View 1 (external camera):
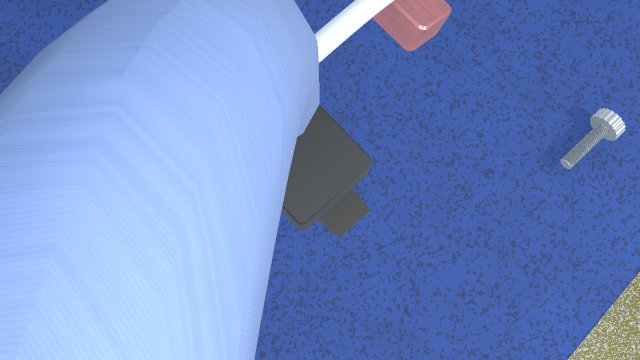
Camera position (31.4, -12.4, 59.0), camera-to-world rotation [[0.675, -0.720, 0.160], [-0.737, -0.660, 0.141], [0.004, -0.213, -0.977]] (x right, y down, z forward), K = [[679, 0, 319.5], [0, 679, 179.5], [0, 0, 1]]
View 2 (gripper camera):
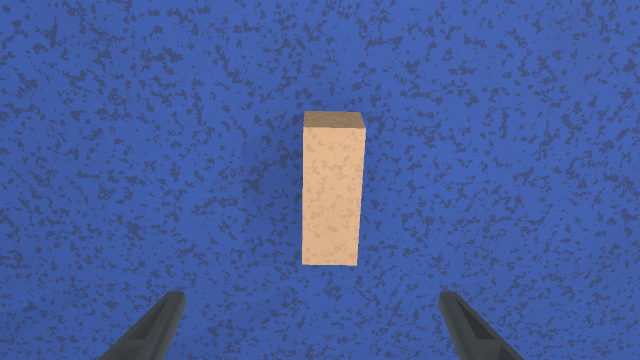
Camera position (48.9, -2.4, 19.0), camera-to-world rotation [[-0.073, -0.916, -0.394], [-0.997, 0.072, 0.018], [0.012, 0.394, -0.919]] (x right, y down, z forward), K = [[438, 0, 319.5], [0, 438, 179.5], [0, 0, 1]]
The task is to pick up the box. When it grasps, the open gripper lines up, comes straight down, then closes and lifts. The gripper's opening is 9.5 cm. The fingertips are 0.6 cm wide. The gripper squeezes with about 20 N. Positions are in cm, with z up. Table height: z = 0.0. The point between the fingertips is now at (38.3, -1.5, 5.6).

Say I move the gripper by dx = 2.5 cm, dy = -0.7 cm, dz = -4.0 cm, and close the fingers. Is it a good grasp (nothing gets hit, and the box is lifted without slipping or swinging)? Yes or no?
Yes
